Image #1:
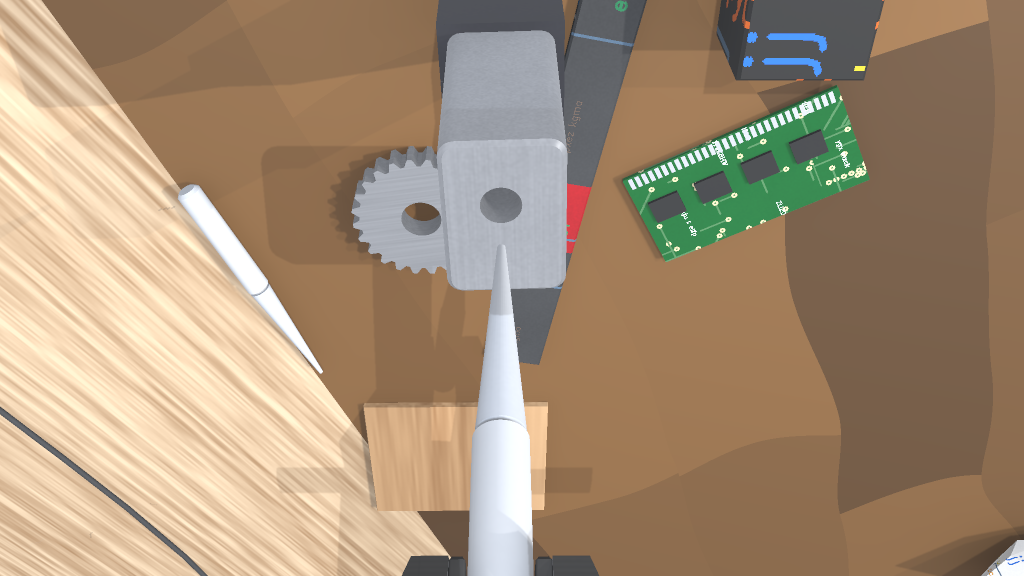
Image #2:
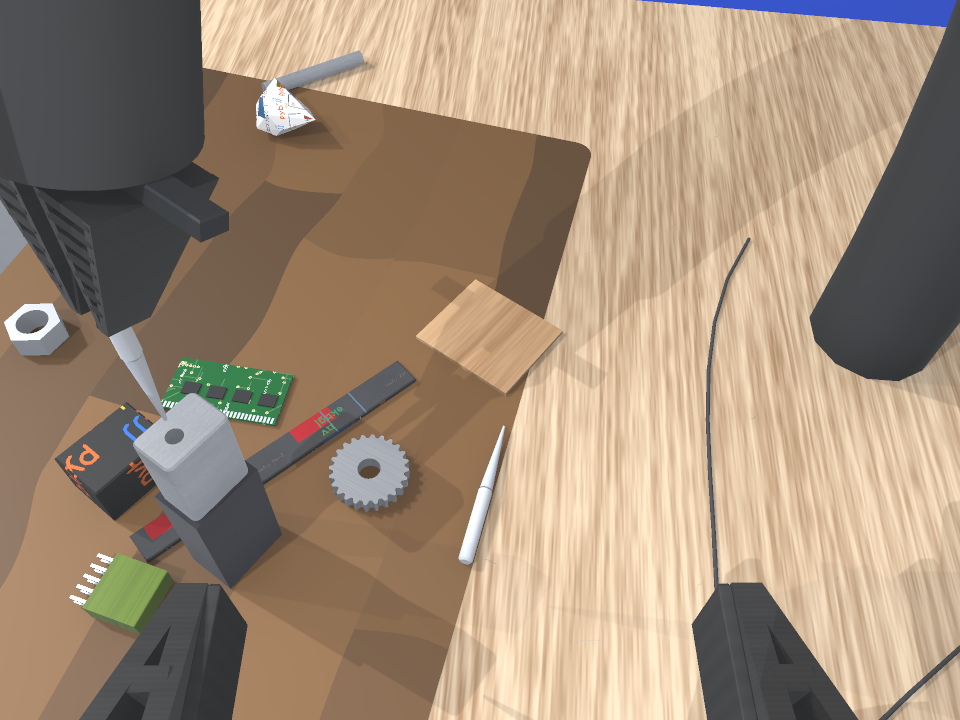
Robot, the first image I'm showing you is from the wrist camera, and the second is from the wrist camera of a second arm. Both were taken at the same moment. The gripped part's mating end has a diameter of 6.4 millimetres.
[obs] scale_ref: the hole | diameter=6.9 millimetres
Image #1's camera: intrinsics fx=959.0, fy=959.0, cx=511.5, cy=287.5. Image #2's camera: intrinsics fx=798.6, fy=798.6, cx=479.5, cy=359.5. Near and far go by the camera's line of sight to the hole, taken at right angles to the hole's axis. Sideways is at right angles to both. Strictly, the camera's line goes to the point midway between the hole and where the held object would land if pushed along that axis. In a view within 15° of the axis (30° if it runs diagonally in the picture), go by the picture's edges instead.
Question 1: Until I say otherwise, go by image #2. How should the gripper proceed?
It's lined up and straight, so push it straight in.
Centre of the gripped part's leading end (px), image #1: (501, 247)
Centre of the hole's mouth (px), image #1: (501, 205)
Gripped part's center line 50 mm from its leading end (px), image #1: (500, 513)
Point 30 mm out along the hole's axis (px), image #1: (501, 328)
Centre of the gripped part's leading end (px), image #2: (165, 419)
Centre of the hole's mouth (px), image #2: (174, 436)
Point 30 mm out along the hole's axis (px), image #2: (150, 389)
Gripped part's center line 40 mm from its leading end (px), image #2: (130, 350)
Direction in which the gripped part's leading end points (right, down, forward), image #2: [-0.04, 0.59, 0.80]
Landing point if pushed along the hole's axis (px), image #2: (174, 436)
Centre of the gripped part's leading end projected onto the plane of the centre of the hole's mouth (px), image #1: (501, 205)
